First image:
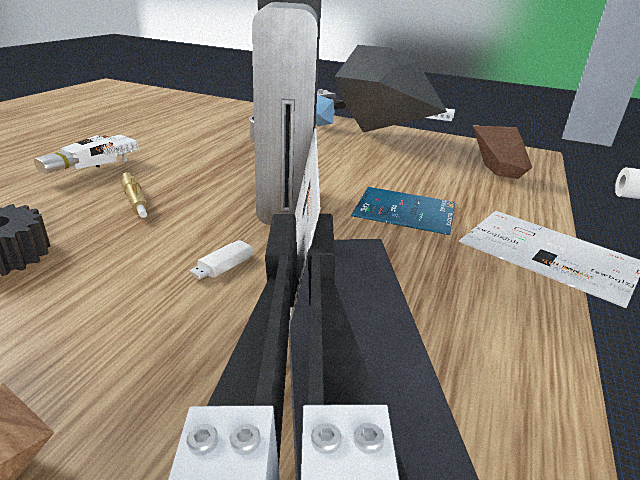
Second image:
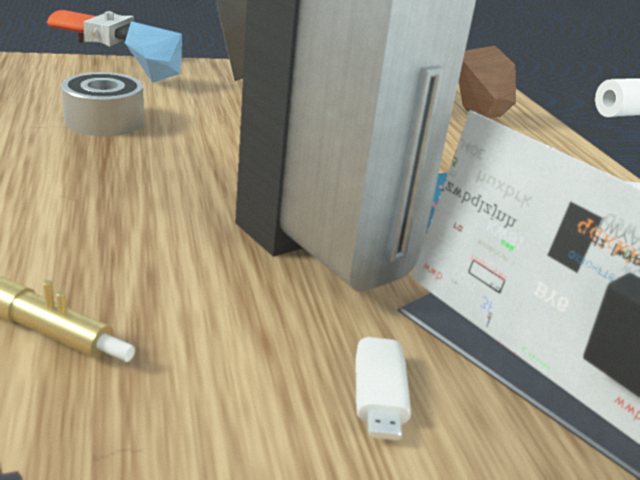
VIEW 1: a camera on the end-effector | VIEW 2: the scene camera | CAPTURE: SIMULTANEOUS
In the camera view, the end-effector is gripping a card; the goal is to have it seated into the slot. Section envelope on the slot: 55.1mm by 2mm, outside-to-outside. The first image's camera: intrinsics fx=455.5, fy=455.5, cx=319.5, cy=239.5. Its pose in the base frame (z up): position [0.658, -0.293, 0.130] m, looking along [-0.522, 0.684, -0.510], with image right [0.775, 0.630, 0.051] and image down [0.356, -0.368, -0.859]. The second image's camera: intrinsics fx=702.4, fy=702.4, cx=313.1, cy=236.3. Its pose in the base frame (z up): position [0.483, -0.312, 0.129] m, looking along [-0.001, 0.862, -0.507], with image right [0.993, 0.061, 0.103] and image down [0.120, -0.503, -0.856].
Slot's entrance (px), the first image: [287, 159]
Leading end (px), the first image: [303, 179]
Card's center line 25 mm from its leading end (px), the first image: [303, 200]
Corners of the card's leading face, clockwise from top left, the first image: [313, 131], [315, 131], [294, 222], [293, 221]
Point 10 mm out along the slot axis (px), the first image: [285, 167]
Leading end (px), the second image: [439, 198]
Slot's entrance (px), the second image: [416, 172]
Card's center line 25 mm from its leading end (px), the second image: [505, 237]
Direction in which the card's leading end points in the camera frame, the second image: [-0.60, -0.46, 0.66]
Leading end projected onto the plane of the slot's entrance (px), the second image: [432, 194]
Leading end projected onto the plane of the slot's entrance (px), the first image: [303, 176]
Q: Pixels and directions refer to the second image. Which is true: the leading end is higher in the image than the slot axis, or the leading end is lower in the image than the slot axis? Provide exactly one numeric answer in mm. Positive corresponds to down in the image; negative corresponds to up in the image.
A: 3.0
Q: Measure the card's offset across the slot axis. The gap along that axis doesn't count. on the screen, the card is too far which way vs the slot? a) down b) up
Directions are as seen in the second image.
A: a
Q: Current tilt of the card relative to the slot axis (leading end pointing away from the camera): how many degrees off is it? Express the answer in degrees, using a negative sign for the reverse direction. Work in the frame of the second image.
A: -1
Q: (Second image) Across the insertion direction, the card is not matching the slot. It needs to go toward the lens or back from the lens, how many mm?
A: Toward the lens, 12.2 mm.
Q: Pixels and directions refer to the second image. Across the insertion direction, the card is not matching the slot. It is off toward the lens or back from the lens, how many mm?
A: Back from the lens, 12.2 mm.
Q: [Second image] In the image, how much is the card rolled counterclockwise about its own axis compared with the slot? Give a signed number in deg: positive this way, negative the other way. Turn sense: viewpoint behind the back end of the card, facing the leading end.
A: -10
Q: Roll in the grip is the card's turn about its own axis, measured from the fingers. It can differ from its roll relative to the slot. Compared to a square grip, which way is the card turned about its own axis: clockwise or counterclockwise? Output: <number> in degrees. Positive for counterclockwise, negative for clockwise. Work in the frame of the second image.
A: -14
